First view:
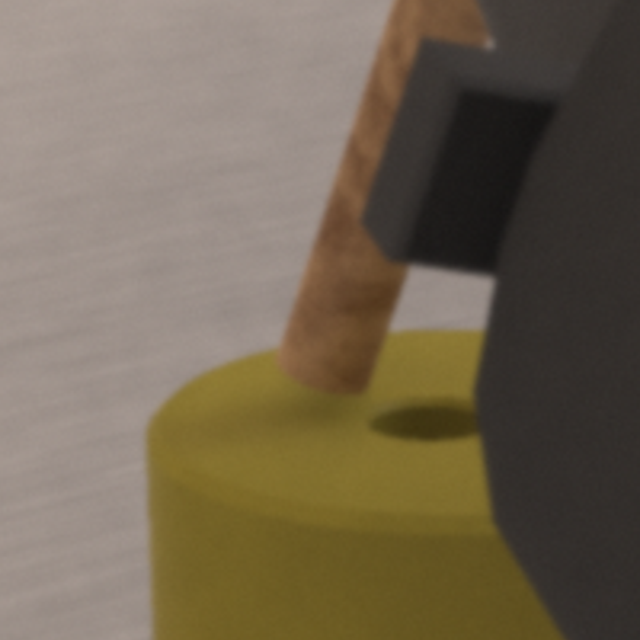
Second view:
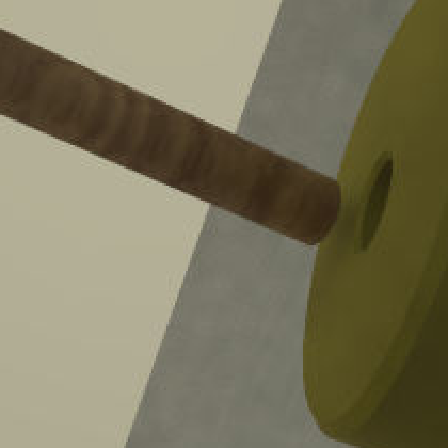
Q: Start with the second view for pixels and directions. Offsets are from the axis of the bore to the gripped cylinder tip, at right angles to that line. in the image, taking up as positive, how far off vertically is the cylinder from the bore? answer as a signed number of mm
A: -3 mm
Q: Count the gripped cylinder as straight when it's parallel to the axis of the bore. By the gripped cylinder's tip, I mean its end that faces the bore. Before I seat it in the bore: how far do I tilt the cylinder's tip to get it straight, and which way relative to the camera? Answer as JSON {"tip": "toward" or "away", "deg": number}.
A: {"tip": "toward", "deg": 18}
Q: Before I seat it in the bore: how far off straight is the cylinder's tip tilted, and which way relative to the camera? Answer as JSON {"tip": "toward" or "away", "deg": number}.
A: {"tip": "away", "deg": 18}
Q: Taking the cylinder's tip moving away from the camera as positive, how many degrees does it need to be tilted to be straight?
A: -18°
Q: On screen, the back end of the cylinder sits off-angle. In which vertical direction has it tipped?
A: Up
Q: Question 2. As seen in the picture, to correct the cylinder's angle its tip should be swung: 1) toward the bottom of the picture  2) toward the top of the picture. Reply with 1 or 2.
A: 2
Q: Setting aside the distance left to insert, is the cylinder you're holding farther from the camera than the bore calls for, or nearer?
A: Farther
